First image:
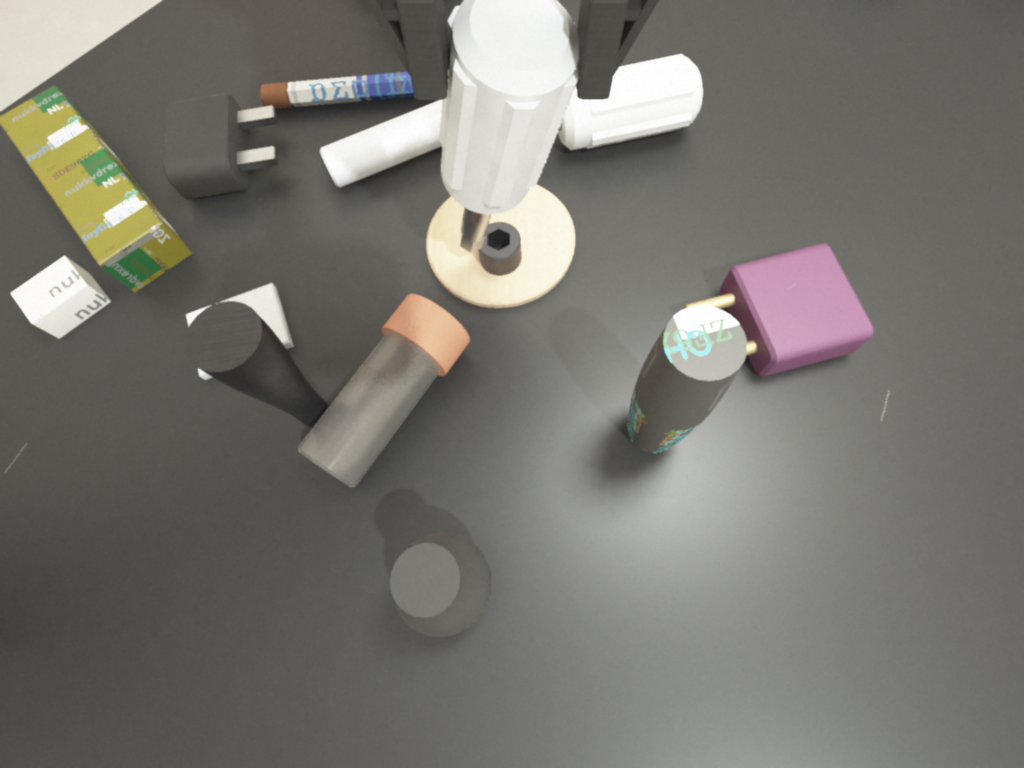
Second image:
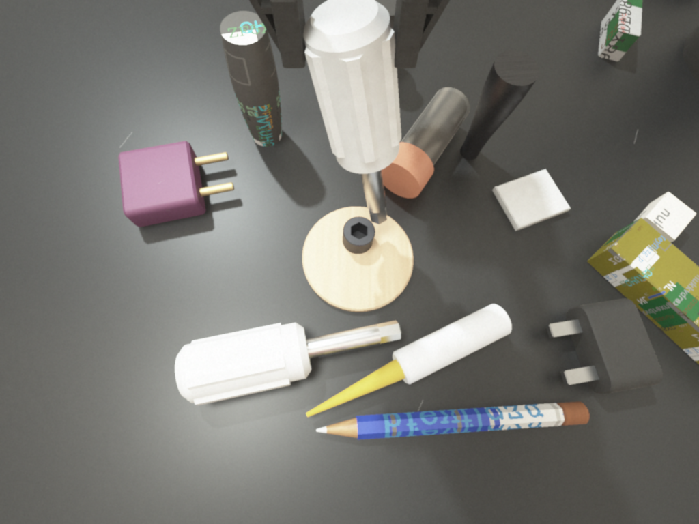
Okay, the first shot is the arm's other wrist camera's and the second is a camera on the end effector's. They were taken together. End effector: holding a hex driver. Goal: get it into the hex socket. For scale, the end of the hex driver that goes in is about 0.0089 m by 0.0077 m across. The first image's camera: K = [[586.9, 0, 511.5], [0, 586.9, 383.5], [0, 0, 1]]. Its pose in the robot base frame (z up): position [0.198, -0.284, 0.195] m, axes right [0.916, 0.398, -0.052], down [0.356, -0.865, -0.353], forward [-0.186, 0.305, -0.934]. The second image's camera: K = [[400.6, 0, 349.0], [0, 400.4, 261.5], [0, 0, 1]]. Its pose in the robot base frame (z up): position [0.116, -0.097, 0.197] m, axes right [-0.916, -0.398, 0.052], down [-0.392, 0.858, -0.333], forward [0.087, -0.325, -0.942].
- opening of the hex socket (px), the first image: (498, 239)
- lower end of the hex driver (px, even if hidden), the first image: (470, 241)
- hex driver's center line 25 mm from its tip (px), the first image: (478, 208)
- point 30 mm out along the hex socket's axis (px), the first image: (491, 183)
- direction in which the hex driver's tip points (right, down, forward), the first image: [-0.16, 0.18, 0.97]
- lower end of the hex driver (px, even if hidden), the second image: (379, 217)
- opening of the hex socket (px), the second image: (359, 230)
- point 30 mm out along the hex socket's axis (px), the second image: (364, 202)
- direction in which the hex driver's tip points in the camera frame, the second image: [0.16, 0.49, 0.86]
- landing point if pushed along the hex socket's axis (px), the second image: (377, 222)
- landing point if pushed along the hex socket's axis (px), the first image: (472, 251)

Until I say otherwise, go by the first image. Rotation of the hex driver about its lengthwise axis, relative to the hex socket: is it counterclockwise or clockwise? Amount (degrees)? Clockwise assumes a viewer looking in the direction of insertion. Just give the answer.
0 deg

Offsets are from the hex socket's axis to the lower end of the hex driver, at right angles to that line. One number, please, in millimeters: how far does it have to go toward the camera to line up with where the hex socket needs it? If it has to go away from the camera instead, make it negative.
-3.1 mm

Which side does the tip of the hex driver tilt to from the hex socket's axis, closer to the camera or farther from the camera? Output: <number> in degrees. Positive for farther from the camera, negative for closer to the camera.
12

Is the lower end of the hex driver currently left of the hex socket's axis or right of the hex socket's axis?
left

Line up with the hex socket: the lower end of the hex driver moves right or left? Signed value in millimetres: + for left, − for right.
-9.8

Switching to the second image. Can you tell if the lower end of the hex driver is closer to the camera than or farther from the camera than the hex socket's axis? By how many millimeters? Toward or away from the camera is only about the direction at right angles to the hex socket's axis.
6.6 mm farther

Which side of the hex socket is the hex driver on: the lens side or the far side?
the far side
